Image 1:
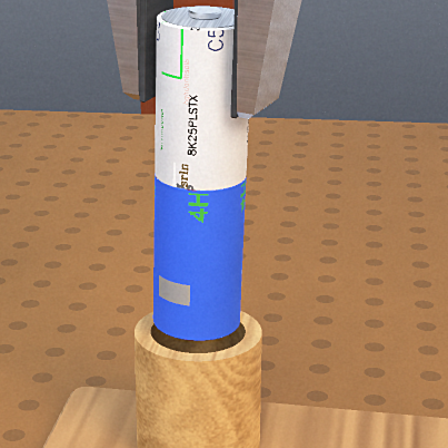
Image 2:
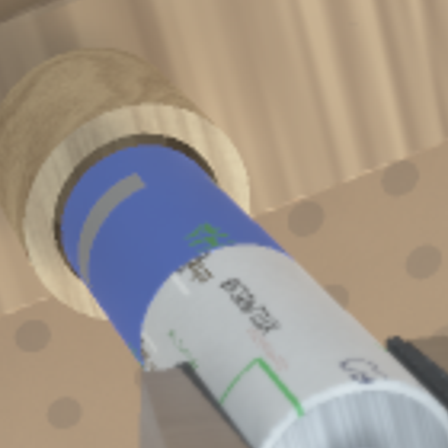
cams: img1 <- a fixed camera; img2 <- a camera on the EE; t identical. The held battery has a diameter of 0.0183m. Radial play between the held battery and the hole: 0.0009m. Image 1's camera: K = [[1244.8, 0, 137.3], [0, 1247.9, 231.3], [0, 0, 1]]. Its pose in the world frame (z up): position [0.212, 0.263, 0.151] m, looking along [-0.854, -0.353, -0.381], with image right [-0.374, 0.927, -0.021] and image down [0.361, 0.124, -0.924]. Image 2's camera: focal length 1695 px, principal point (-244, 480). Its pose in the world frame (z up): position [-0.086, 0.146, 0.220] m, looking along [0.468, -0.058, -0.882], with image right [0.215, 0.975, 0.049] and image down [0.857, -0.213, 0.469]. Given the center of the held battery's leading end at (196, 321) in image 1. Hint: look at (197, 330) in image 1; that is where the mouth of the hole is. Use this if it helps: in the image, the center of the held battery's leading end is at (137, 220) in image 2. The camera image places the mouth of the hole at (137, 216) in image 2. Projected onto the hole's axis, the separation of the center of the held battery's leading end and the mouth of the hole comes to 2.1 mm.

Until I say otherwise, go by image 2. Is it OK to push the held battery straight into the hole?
Yes. It's lined up and straight, so guide it straight in.
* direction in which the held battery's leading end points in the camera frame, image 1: [-0.01, 0.92, 0.40]
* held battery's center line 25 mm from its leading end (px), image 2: (204, 300)
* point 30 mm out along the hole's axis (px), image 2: (209, 312)
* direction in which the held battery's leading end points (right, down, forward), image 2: [-0.08, -0.47, 0.88]
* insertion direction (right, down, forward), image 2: [-0.05, -0.47, 0.88]
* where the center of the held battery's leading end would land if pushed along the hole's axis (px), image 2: (133, 214)
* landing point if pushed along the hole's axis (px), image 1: (196, 330)
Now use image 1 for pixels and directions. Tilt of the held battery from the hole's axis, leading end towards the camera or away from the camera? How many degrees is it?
1° away
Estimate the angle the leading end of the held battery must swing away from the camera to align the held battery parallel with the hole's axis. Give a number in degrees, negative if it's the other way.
-1
